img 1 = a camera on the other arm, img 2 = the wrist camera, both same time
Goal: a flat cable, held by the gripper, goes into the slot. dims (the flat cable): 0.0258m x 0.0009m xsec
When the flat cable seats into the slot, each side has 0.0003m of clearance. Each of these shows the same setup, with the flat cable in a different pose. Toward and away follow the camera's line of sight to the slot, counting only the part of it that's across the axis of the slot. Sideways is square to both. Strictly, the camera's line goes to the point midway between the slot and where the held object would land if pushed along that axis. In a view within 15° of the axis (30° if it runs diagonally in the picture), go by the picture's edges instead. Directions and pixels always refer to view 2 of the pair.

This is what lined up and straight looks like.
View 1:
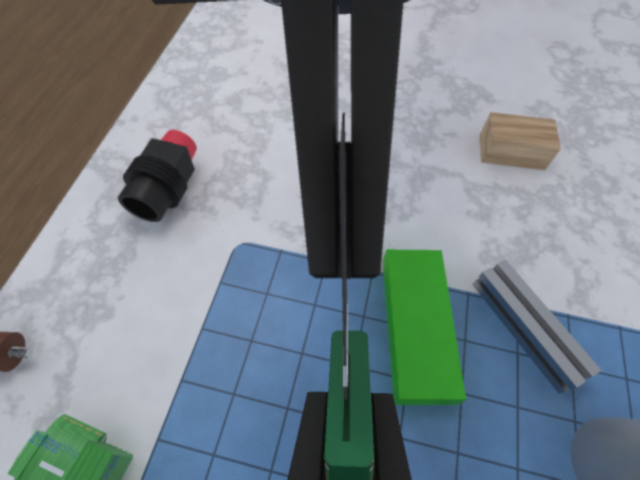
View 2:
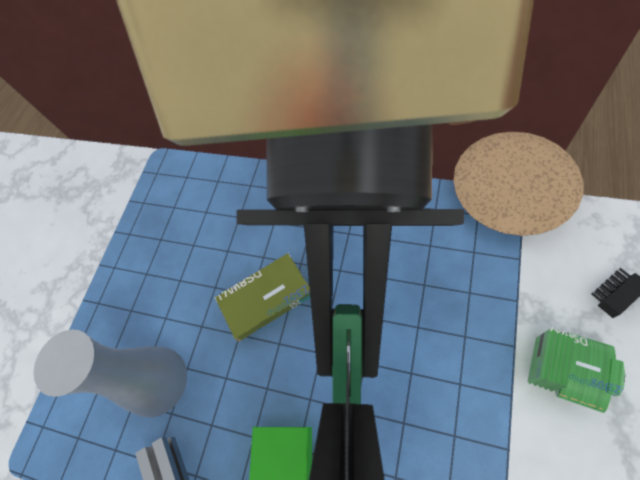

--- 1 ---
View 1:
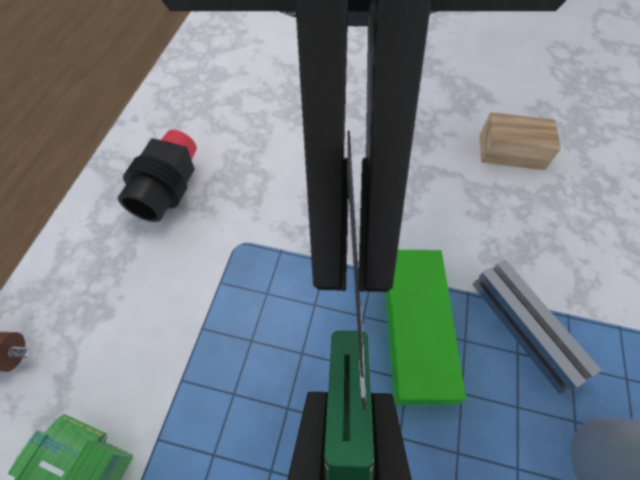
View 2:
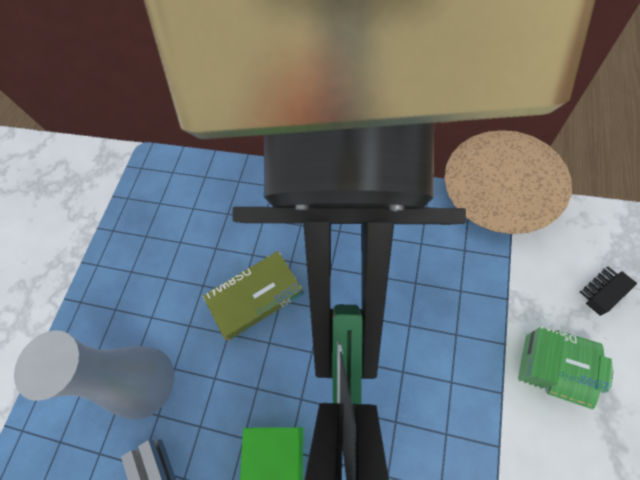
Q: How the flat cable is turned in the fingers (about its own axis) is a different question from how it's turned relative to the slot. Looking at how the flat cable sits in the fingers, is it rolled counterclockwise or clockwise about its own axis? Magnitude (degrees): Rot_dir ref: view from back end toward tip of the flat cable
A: 0 deg
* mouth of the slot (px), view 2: (349,365)
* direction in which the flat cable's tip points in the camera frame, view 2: [-0.02, -0.10, 0.99]

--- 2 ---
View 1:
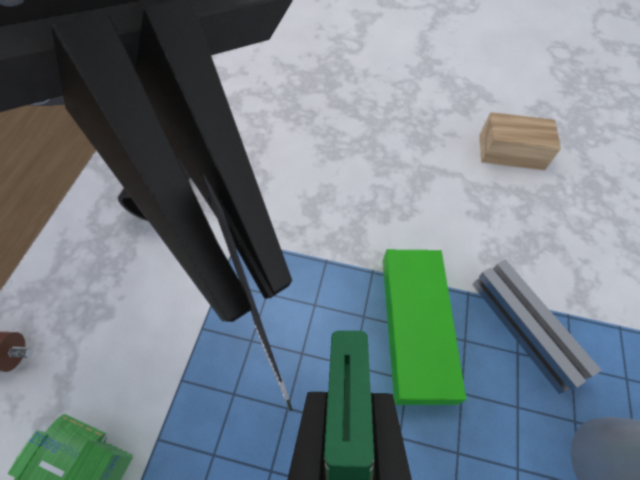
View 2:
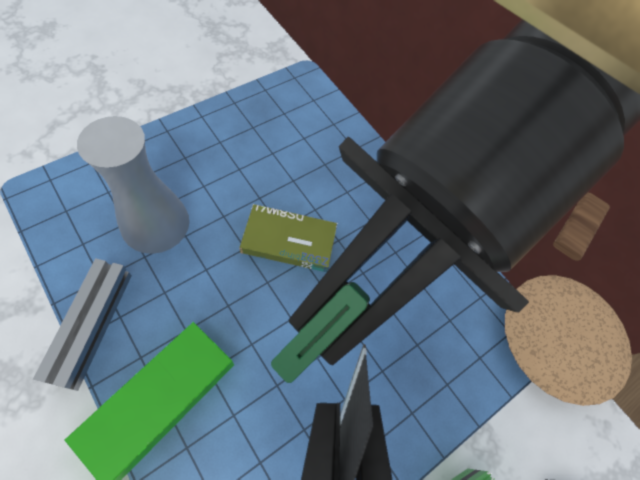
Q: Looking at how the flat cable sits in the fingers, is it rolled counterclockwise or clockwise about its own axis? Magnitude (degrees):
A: clockwise, 17 deg
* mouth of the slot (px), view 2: (322,332)
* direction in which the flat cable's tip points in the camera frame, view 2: [0.08, -0.08, 0.99]
